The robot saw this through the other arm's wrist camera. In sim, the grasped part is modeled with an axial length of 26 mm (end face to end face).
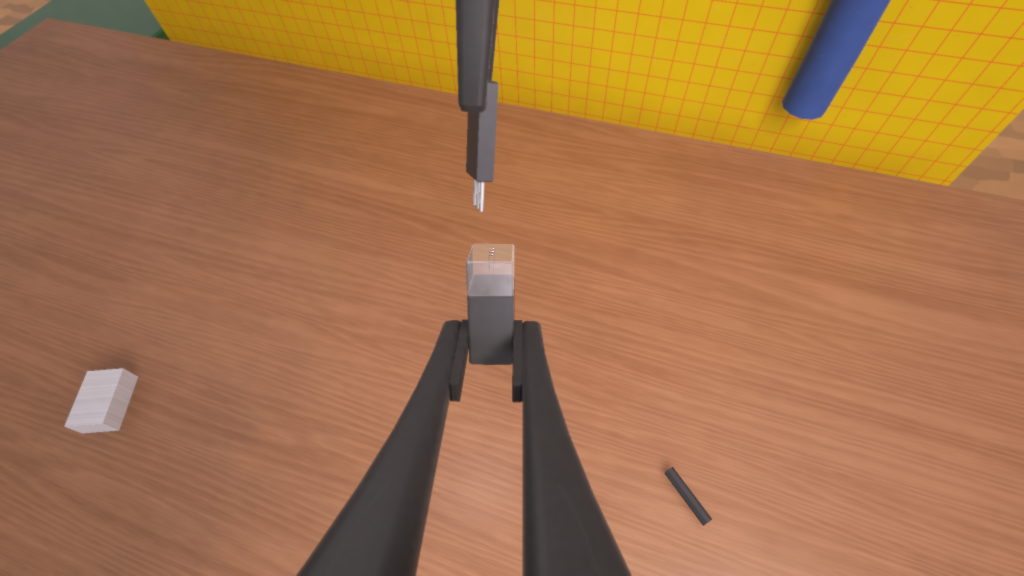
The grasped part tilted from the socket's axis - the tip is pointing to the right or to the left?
left
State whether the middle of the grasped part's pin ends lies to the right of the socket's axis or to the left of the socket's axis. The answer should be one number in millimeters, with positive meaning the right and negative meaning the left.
-2.8
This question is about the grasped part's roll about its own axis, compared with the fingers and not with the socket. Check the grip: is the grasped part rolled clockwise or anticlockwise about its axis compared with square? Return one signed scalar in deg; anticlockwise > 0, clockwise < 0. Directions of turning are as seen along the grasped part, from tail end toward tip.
20
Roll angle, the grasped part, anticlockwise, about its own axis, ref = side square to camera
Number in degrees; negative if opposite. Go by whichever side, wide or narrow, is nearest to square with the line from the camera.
17
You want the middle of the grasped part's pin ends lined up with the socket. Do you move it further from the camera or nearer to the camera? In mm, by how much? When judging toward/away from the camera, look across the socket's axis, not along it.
nearer, 2.5 mm
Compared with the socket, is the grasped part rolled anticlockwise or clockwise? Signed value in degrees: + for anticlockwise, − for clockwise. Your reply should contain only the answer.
21
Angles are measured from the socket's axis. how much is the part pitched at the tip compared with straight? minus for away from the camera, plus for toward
-5°
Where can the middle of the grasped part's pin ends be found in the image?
(477, 207)
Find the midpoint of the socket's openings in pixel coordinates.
(491, 251)
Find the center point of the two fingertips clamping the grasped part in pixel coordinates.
(475, 107)
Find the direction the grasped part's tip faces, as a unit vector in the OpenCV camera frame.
[-0.07, 0.91, 0.42]
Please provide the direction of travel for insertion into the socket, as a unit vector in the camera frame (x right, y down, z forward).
[0.00, 0.94, 0.33]
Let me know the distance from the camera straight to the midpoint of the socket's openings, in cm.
11.0 cm
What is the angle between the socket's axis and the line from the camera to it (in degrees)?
74°
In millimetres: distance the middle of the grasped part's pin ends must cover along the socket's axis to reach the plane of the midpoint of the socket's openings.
9.3 mm
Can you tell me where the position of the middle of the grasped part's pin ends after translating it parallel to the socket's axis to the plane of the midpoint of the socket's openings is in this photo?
(478, 249)
